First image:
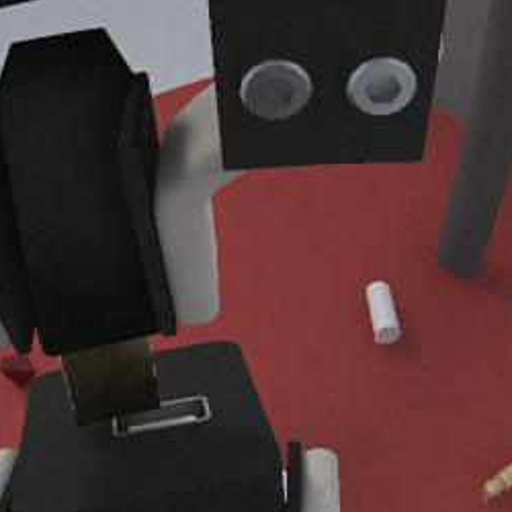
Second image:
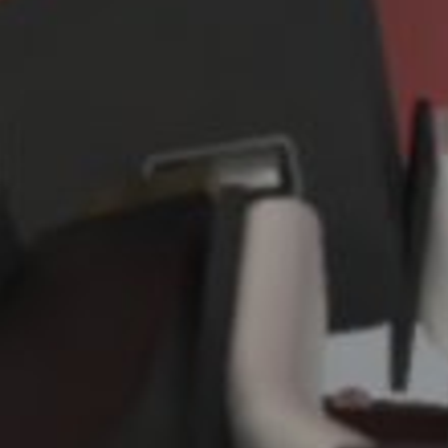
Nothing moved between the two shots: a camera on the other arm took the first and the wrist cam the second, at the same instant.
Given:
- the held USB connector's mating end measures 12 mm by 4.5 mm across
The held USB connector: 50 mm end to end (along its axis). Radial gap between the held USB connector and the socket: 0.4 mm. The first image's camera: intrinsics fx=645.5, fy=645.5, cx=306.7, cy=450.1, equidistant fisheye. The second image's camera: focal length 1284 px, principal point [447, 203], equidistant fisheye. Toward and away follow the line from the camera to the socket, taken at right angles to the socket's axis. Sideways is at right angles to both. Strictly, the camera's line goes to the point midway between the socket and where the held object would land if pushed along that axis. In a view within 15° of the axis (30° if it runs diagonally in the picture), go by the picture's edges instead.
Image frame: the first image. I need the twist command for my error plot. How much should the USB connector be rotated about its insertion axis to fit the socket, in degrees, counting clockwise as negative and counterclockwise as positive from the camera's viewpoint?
-5°

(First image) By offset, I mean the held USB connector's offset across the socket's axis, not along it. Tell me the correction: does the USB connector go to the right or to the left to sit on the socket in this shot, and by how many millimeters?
To the right, 5.7 millimeters

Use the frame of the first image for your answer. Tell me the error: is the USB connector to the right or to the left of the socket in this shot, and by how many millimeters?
To the left, 5.7 millimeters

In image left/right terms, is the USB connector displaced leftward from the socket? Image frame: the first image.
Yes

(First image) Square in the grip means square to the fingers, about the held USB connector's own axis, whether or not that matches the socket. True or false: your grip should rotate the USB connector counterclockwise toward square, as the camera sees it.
False
